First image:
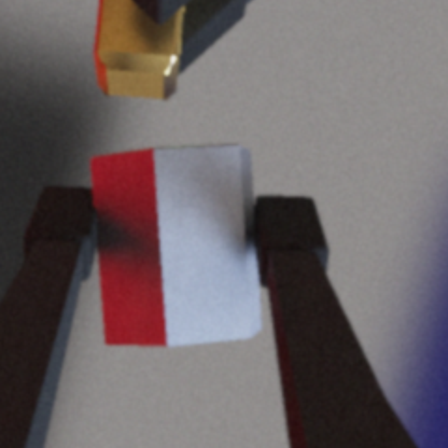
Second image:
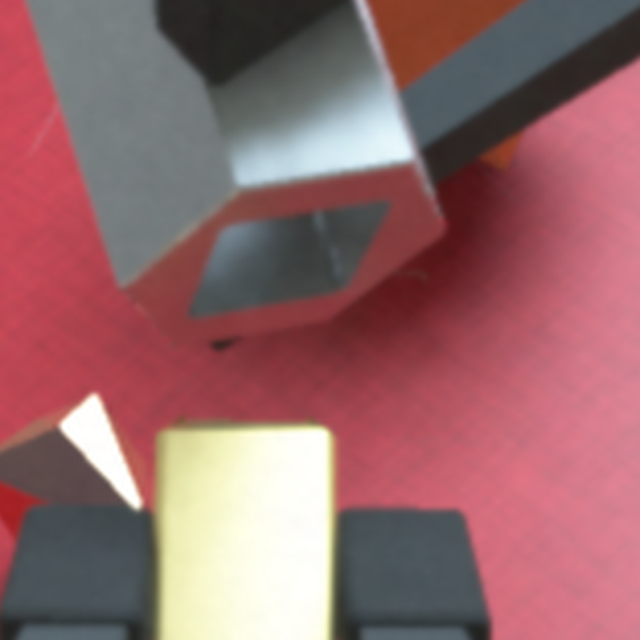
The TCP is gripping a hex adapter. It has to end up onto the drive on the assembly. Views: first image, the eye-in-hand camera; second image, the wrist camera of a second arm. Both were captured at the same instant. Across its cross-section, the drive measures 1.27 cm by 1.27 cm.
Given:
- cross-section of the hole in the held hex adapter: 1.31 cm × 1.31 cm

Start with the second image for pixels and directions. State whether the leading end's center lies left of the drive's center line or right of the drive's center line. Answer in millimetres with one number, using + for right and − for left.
3.0
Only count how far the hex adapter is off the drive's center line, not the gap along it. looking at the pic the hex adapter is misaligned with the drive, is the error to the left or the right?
to the right
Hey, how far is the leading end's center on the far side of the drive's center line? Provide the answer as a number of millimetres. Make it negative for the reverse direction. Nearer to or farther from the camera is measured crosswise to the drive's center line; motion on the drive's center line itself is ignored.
-6.7
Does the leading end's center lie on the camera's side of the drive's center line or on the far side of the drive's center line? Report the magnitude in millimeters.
camera's side, 6.7 mm
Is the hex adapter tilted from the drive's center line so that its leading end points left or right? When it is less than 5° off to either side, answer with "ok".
right
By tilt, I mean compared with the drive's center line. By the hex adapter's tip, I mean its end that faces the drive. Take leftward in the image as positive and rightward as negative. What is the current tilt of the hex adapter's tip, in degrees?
-18°
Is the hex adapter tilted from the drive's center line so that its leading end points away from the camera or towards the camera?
away
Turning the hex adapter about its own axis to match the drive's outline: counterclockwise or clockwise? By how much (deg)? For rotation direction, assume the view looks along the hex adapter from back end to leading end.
clockwise, 12°
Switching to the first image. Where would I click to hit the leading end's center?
(172, 152)
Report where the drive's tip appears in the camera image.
(135, 84)
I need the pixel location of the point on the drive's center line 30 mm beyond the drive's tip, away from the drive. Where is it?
(117, 269)
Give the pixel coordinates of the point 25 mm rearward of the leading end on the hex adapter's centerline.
(183, 317)
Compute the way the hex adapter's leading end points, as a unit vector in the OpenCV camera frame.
[-0.07, -0.99, -0.14]
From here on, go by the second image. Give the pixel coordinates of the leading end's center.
(287, 260)
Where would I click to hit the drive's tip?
(245, 453)
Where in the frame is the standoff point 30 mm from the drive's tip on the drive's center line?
(247, 117)
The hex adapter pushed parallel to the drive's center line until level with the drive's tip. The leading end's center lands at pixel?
(286, 403)
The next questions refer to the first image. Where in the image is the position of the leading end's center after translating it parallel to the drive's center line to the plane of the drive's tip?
(178, 79)
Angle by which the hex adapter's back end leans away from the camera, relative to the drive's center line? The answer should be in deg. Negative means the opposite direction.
18
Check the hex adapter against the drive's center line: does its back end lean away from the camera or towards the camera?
away
